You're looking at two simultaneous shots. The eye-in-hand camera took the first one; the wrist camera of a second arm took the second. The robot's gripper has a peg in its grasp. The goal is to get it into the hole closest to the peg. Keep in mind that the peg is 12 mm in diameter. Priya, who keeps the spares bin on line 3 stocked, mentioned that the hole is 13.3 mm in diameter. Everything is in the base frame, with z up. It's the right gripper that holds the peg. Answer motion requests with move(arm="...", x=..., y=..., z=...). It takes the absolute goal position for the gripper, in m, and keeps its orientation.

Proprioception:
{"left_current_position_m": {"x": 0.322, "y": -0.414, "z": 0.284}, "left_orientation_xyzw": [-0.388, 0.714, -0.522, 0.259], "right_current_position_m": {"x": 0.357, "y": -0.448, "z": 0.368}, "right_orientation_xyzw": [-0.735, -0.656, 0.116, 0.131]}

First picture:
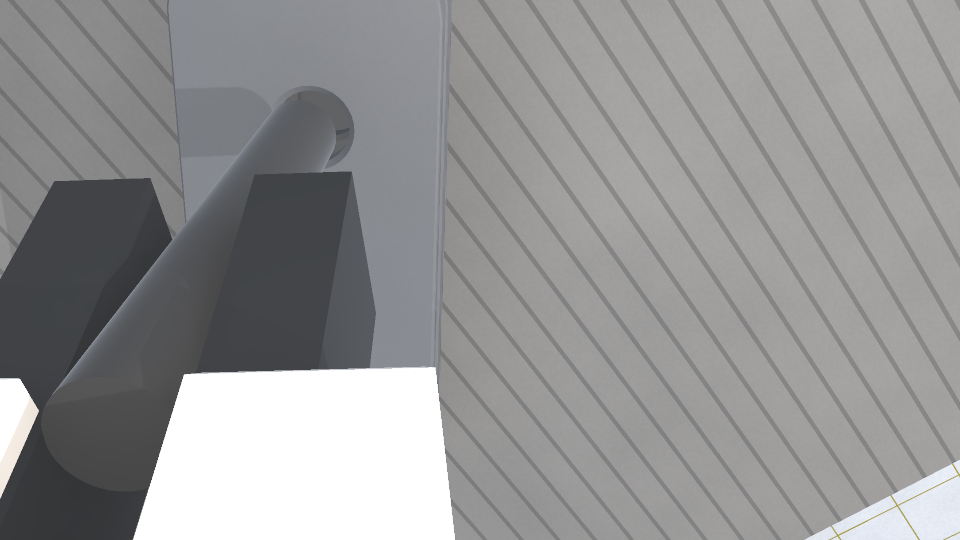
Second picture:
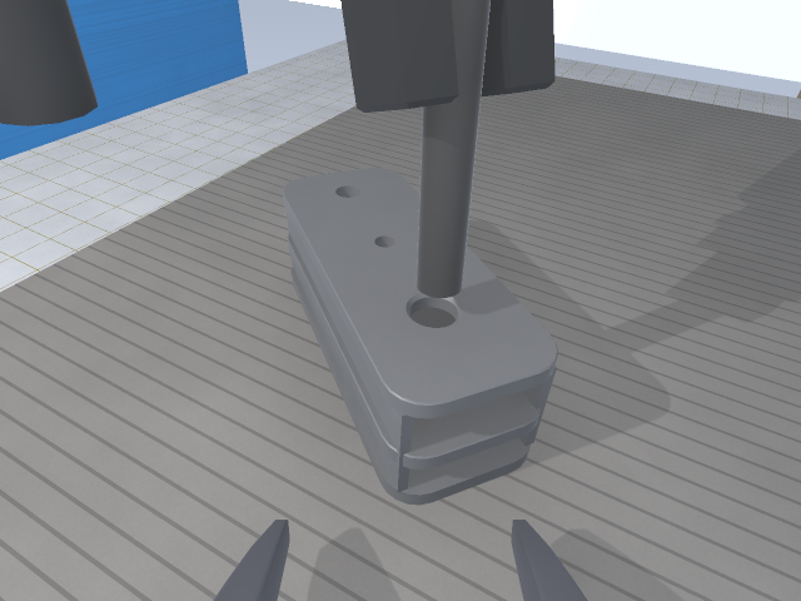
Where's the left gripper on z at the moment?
0.284

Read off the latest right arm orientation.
[-0.735, -0.656, 0.116, 0.131]

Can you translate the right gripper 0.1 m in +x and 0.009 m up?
move(arm="right", x=0.457, y=-0.448, z=0.377)
